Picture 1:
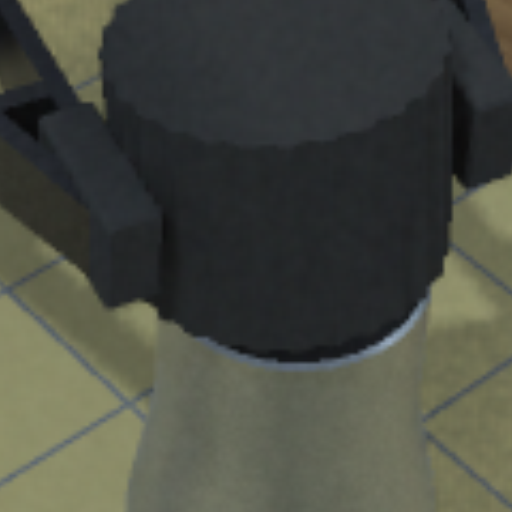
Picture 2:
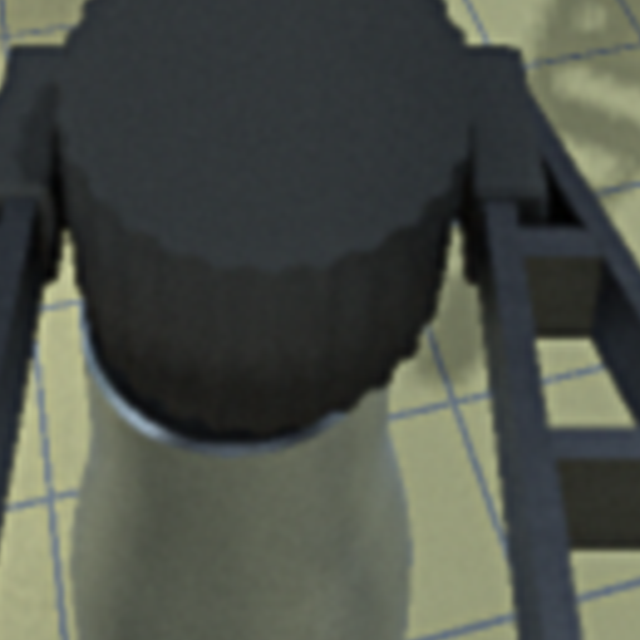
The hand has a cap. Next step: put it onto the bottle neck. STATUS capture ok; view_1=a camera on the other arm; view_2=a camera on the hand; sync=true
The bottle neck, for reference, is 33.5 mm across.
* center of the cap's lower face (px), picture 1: [285, 239]
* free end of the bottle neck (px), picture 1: [294, 262]
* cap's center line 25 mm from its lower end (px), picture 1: [276, 67]
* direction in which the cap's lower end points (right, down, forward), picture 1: [0.05, 0.76, 0.65]
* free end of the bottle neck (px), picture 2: [238, 296]
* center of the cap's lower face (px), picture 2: [260, 242]
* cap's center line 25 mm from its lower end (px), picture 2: [266, 98]
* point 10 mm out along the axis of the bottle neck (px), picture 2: [237, 235]
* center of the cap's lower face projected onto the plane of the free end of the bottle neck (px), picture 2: [260, 282]
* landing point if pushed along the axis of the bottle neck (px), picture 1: [284, 278]

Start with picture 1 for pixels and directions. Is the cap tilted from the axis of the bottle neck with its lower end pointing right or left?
right

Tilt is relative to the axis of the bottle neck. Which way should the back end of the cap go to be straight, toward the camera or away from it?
Toward the camera, by 5.0°.

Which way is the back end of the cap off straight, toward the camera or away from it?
Away from the camera, by 5.0°.

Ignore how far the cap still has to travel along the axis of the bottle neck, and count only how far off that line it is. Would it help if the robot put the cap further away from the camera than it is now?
Yes

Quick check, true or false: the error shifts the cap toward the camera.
True
